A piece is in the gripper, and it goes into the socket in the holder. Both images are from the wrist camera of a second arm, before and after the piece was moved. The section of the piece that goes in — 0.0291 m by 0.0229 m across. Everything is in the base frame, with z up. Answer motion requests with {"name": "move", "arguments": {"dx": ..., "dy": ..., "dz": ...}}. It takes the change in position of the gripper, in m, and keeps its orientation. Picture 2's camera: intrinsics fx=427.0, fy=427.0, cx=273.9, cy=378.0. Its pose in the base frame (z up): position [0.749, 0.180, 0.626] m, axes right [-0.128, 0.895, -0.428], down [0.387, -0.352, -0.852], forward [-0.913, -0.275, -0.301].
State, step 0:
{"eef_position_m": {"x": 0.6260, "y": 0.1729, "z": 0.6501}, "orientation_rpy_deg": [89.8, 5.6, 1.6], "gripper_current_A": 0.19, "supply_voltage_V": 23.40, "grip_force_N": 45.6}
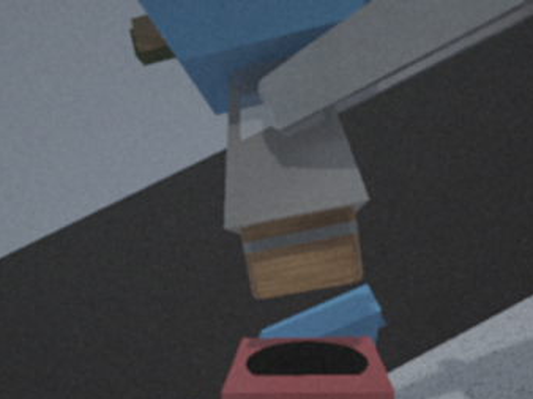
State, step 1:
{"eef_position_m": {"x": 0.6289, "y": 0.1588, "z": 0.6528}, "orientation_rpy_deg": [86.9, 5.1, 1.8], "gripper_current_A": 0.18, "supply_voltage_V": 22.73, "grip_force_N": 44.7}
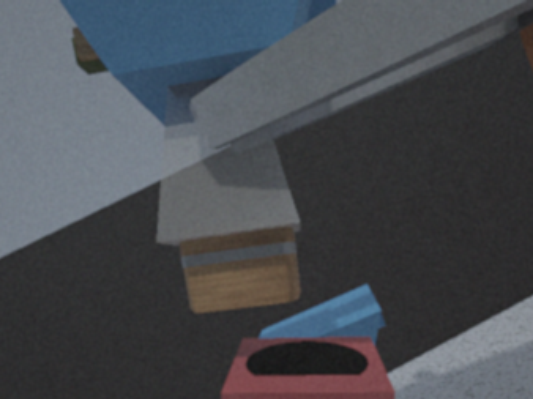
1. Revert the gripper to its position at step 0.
{"name": "move", "arguments": {"dx": -0.0029, "dy": 0.0141, "dz": -0.0027}}
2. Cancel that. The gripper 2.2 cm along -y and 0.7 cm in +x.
{"name": "move", "arguments": {"dx": 0.0070, "dy": -0.0220, "dz": 0.0000}}
